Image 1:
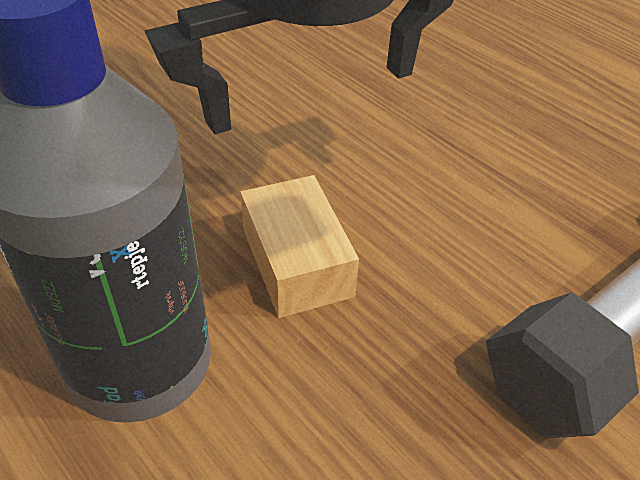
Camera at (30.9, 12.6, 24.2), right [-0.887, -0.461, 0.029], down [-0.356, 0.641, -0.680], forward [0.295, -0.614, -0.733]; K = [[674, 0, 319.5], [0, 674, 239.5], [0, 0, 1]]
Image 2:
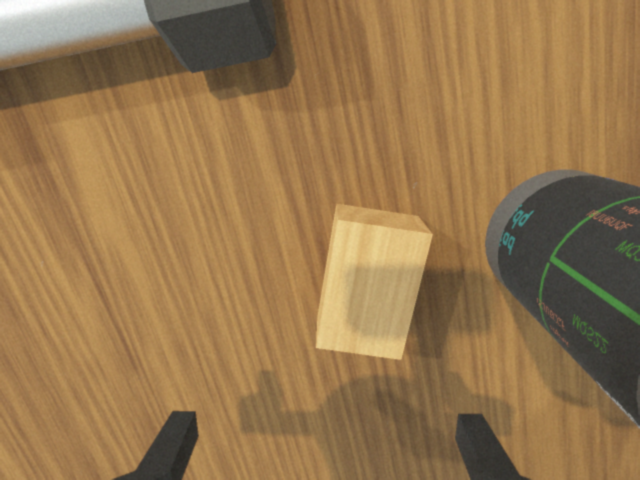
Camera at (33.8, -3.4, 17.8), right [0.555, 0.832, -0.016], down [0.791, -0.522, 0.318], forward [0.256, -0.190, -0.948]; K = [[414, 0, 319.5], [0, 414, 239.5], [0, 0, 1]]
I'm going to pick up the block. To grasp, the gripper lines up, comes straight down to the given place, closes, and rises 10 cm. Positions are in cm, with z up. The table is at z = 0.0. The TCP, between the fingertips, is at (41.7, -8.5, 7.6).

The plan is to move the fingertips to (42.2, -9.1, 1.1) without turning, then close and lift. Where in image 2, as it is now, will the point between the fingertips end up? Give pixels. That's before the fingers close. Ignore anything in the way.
(321, 333)

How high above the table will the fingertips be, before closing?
1.1 cm

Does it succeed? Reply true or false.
false

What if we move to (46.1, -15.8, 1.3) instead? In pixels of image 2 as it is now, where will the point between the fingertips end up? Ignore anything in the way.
(255, 456)

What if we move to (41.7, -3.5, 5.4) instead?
(452, 310)

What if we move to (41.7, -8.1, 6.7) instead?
(336, 399)

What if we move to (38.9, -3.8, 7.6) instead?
(416, 278)
